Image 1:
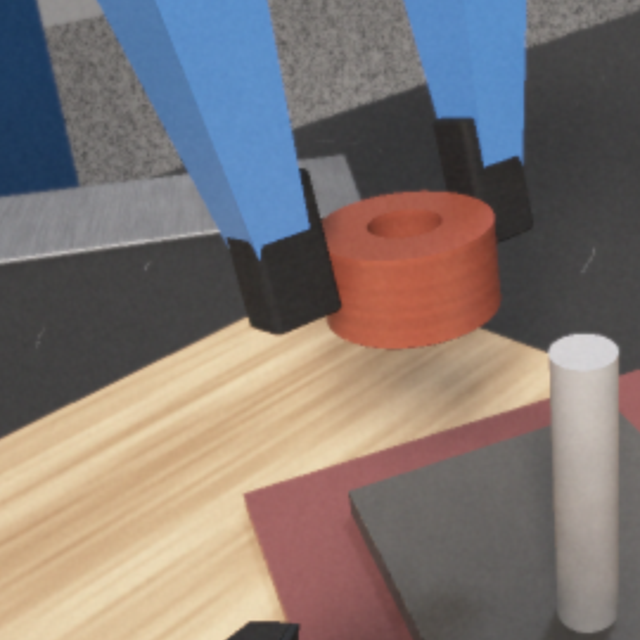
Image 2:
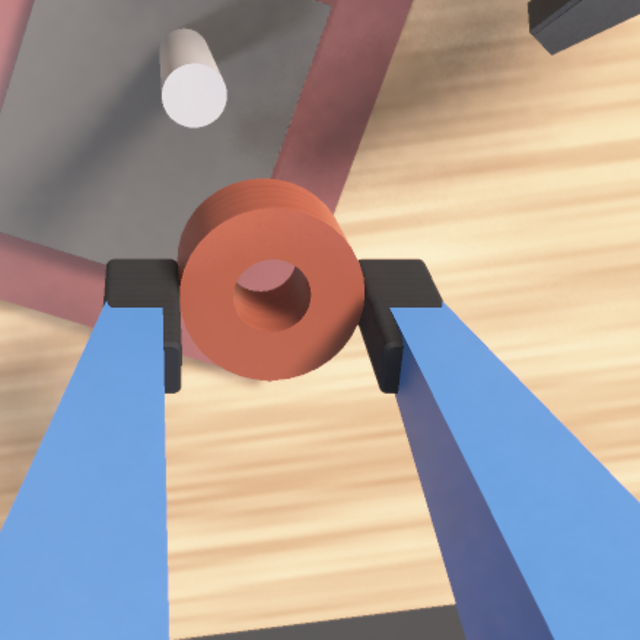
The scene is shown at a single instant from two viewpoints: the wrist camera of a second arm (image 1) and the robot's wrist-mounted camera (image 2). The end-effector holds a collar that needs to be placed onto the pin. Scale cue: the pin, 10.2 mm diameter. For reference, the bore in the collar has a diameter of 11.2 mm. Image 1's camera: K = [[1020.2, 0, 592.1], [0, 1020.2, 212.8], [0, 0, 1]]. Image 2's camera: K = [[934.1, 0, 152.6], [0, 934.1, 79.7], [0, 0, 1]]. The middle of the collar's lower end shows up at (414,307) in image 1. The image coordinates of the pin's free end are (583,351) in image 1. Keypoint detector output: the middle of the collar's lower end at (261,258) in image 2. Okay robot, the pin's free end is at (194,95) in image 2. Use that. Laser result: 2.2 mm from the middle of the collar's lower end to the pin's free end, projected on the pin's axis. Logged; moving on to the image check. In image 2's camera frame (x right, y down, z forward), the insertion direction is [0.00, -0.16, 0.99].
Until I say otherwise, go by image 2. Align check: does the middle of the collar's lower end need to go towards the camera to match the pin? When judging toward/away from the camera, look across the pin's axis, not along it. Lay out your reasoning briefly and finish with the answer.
Image 2: leading end at (261,258), pin at (194,95)
Image 1: leading end at (414,307), pin at (583,351)
Let g be the gap along the axis, d the offset away from image 2's camera, and s the offset to the right in image 2
s ≈ 2.7 mm
In image 2 it looks 27.6 mm out along the axis: 0.19 g + 0.98 d - 0.05 s = 27.6
In image 1 it looks 7.3 mm out along the axis: 0.85 g + 0.24 d - 0.46 s = 7.3
Solving: g = 2.2 mm, d = 27.9 mm
Final answer: yes

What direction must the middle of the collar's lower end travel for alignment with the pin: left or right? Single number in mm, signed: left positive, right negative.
2.7

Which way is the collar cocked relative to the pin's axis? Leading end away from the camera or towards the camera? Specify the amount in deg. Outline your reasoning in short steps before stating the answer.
If it were straight, the collar would be seen about 21° from end-on
It's seen about 23° from end-on
Its tail end leans 23 - 21 = 2° away from the camera, so its leading end points towards the camera
Final answer: 2° towards
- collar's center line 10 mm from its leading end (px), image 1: (407,247)
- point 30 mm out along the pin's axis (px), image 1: (580,159)
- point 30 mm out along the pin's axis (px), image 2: (205,139)
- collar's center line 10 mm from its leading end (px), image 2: (268,284)
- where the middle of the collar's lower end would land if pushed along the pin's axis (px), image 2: (259,253)
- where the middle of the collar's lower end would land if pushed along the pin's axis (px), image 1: (415,319)

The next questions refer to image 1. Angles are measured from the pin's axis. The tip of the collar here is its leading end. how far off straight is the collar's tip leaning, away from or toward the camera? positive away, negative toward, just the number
-2°

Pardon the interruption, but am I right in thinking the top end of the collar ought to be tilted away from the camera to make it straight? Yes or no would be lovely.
No
